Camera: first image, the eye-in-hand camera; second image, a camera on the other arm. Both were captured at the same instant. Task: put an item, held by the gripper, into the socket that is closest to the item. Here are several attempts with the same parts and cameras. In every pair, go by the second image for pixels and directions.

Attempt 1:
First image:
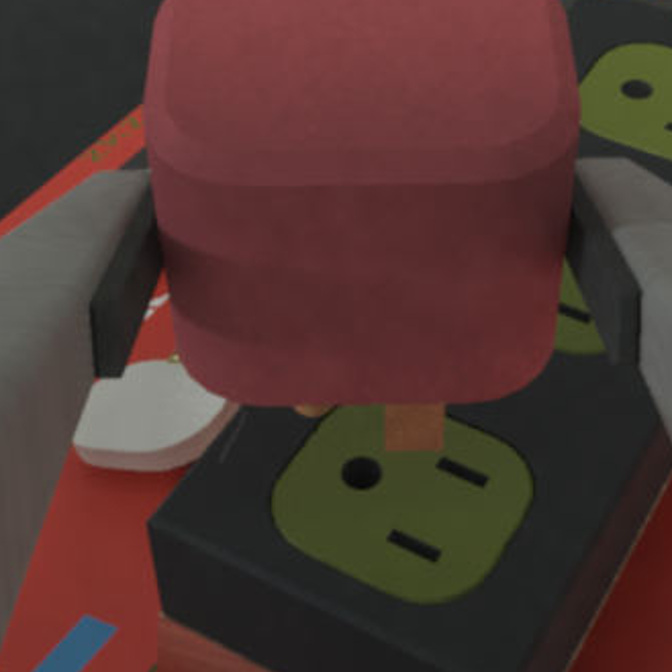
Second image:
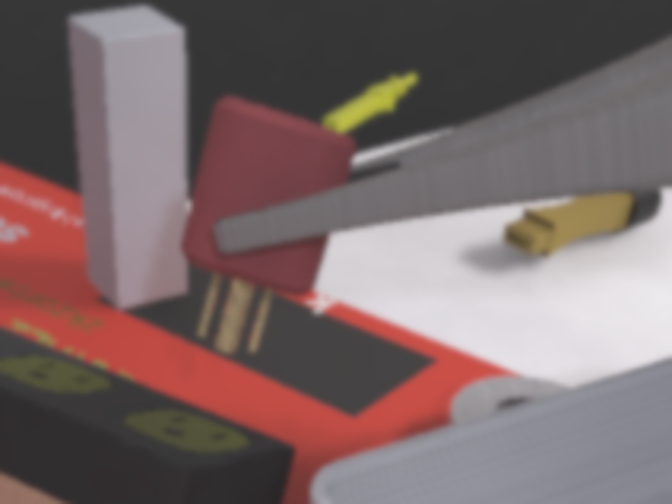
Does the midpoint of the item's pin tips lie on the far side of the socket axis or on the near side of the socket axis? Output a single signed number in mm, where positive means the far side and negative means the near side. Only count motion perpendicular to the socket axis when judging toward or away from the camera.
-4.3
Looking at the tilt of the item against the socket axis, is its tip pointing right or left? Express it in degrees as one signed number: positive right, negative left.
-3
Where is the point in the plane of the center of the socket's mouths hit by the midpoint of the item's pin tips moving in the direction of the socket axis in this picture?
[204, 438]
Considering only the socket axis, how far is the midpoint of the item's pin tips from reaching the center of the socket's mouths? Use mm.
22.8 mm

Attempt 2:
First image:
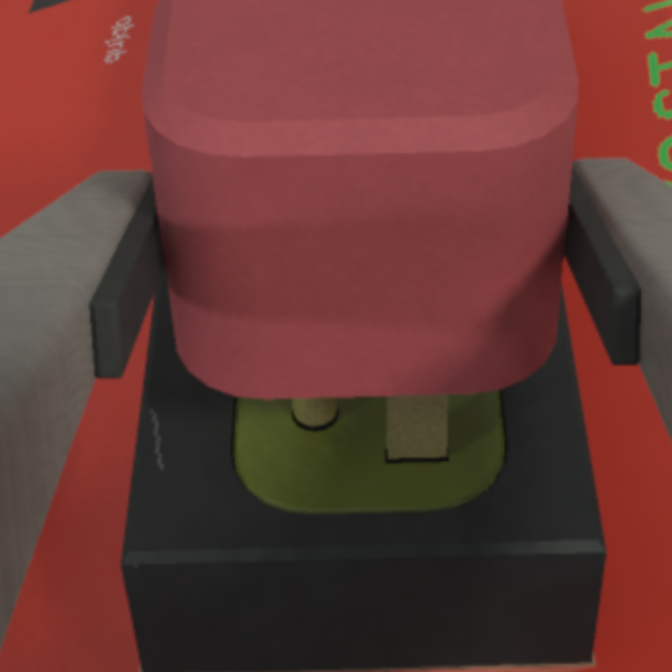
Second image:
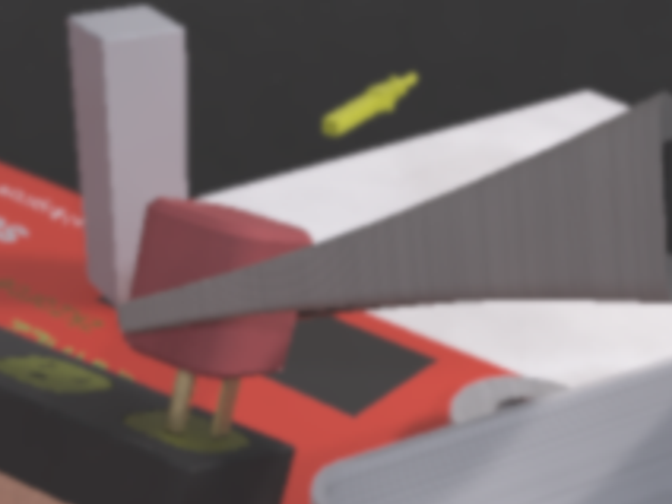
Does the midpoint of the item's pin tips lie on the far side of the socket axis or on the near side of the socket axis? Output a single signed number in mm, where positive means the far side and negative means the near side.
0.0
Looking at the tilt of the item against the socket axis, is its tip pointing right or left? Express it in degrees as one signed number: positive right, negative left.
0
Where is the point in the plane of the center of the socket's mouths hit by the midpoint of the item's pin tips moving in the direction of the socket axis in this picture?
[187, 429]
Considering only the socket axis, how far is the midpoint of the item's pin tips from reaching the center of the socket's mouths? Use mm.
0.1 mm

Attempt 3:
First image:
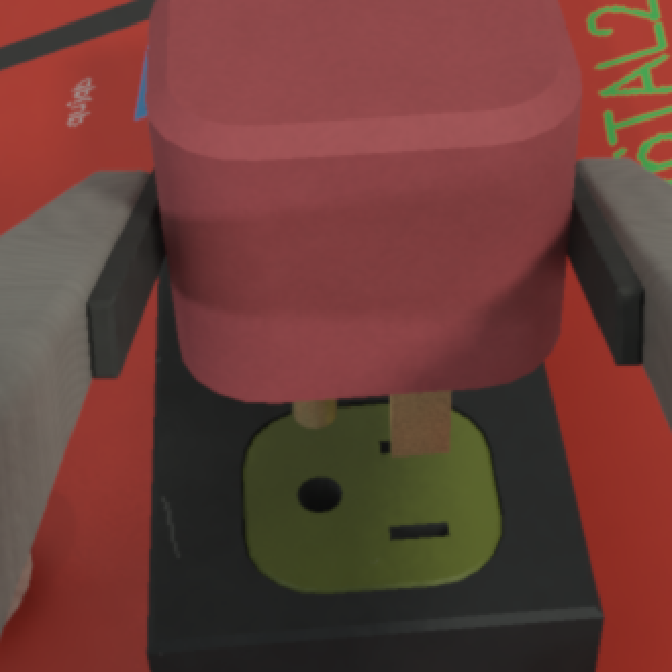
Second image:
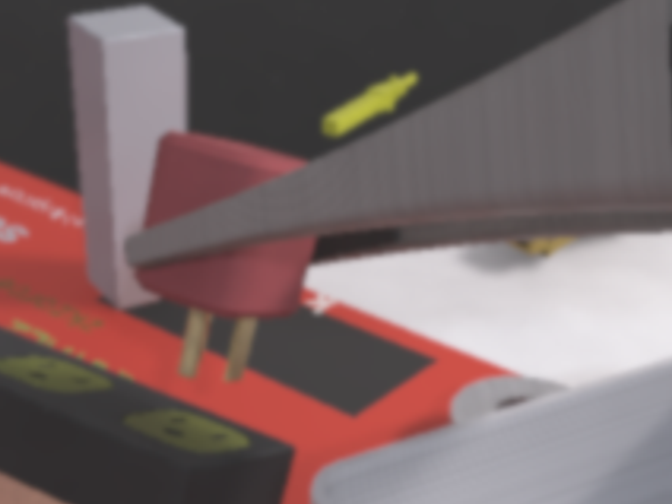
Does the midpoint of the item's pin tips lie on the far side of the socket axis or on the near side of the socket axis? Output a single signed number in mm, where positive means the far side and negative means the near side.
-0.1
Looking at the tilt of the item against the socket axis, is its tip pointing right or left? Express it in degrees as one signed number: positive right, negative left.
0
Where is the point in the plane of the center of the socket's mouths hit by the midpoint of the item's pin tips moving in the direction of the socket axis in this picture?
[188, 430]
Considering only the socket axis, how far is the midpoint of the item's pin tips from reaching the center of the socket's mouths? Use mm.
14.1 mm

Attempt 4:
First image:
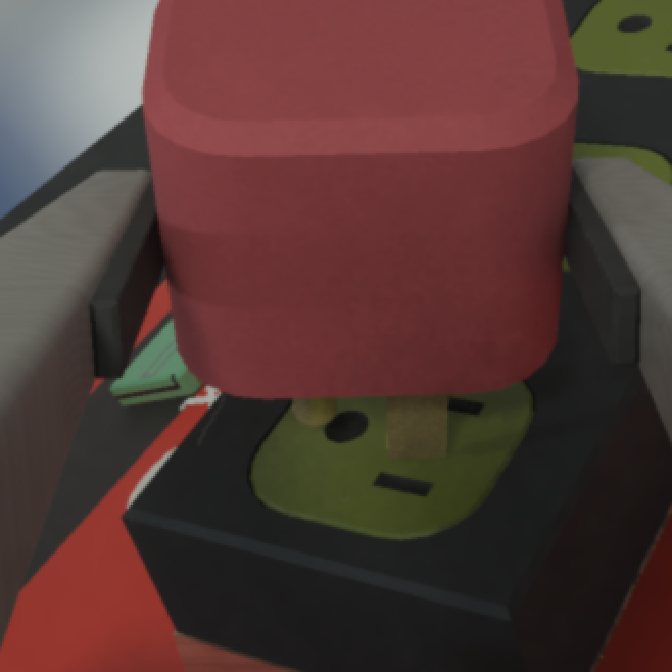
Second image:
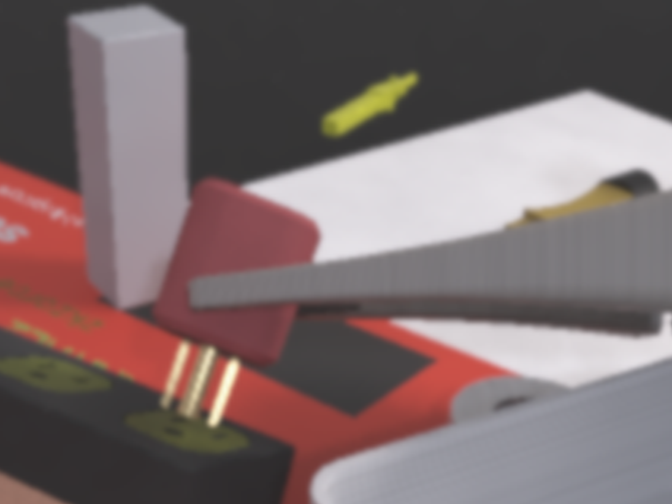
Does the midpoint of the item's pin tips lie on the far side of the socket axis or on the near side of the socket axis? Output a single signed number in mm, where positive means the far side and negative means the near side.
-1.6
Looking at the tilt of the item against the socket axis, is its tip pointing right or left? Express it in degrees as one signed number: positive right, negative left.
-7
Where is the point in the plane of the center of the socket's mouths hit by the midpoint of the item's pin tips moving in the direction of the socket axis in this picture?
[184, 430]
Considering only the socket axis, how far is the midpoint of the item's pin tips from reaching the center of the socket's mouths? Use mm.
3.6 mm

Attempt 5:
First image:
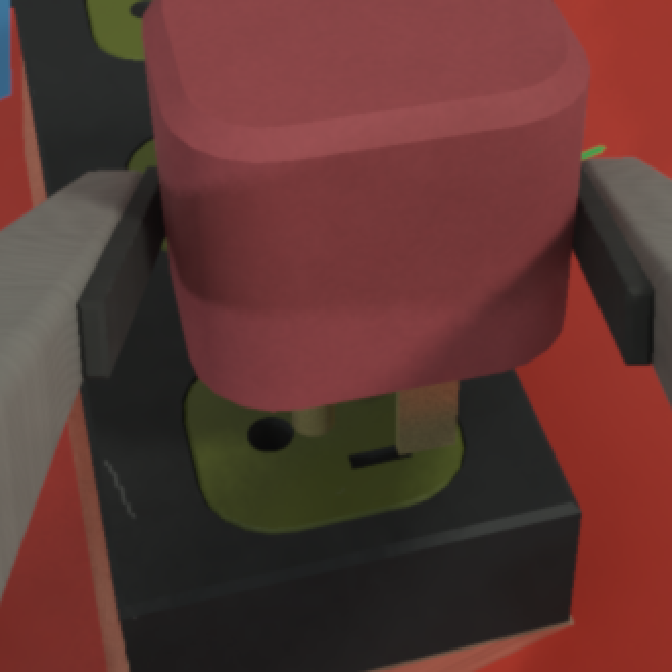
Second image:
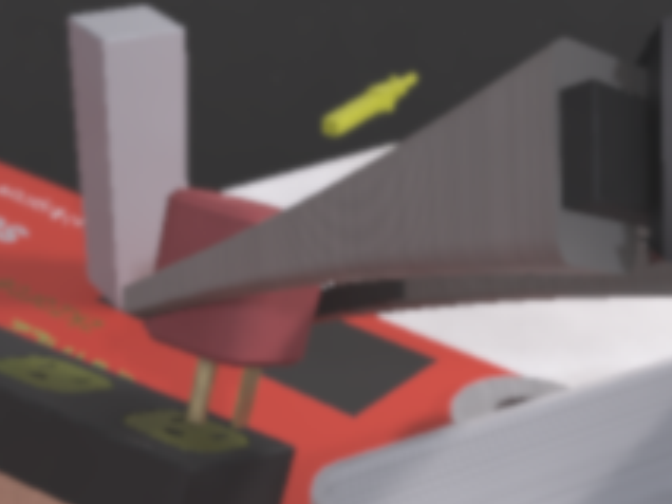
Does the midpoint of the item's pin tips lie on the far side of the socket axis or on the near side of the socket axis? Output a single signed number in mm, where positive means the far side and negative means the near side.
2.6
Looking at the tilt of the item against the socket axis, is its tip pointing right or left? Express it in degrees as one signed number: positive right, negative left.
0
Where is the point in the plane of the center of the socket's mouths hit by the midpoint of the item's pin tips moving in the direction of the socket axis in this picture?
[205, 431]
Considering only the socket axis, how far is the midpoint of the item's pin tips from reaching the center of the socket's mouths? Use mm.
2.9 mm
